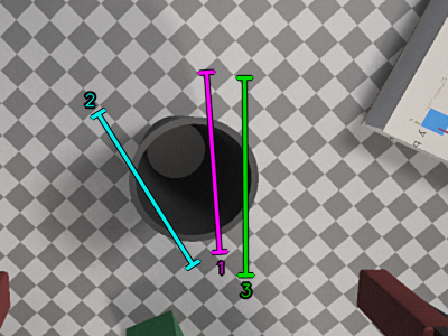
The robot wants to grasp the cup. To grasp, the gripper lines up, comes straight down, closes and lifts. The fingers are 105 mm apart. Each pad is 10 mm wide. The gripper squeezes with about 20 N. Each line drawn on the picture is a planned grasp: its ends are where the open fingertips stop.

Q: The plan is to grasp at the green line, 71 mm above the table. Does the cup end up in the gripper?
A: No.
